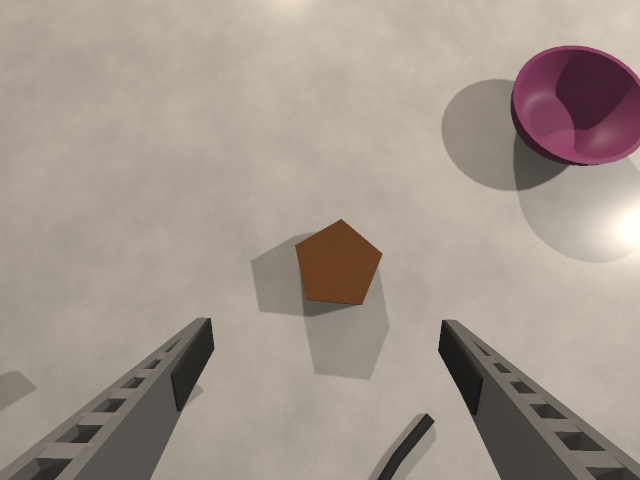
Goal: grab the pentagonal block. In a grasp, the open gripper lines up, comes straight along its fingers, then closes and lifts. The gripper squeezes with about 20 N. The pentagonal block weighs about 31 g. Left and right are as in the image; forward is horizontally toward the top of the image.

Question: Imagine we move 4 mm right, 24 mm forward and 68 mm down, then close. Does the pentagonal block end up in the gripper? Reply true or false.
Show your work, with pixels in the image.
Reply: Open fingertips: [262, 282] and [401, 282]
Their height above the table: 10 mm
Way in: clear.
The fingers overlap it by 15 mm from their tips.
Width at the pads: 42 mm
Once gripped, the pads press on it about 20° from head-on.
Weight: about 31 g
Center of mass: [336, 265]
The pads can hold that.
Answer: true

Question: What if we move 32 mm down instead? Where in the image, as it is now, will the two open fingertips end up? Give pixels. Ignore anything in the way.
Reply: [237, 327] and [414, 329]

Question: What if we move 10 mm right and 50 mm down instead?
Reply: [265, 325] and [423, 326]

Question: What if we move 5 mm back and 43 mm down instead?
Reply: [242, 337] and [409, 338]
